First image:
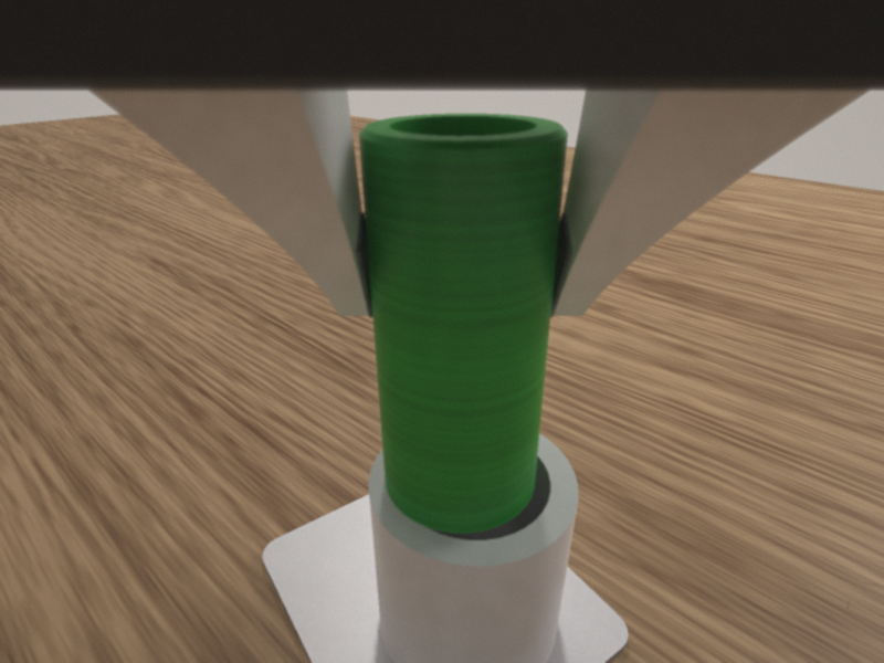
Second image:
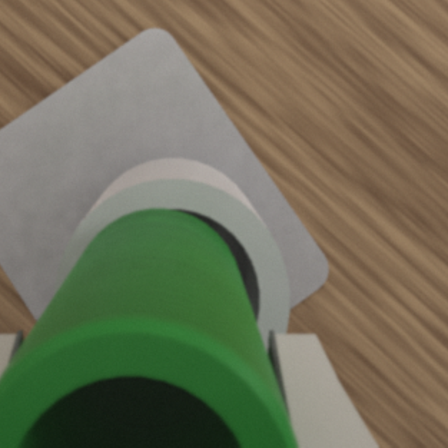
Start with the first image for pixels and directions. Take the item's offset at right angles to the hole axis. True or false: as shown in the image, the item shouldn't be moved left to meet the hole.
True
